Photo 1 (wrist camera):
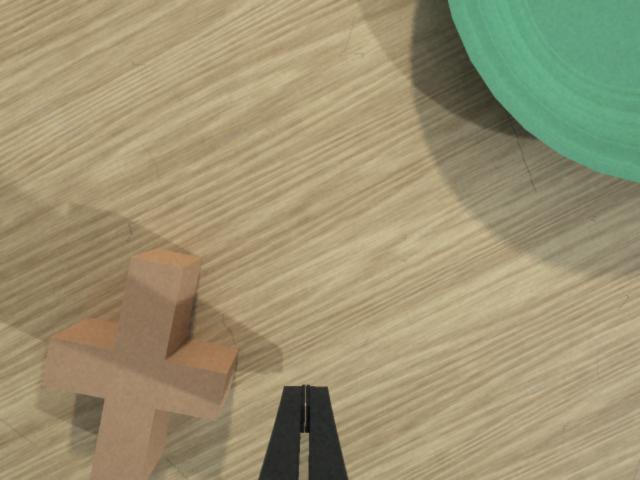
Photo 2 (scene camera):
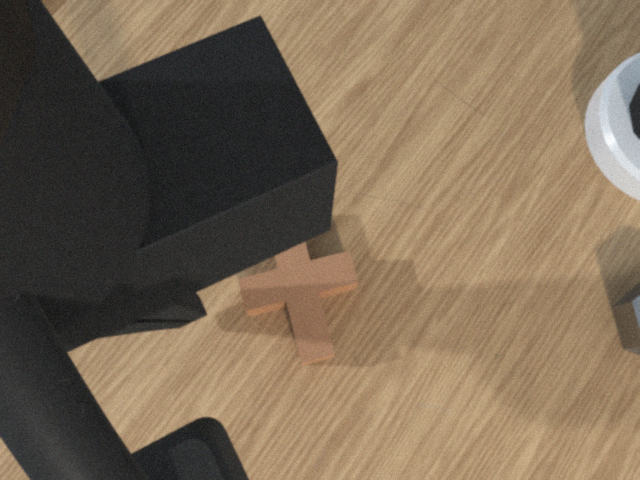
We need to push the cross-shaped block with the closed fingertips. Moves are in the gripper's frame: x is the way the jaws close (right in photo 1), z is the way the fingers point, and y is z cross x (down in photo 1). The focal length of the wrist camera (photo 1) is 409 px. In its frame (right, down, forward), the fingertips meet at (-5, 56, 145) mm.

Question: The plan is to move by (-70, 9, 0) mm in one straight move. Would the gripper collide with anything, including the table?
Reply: Yes.
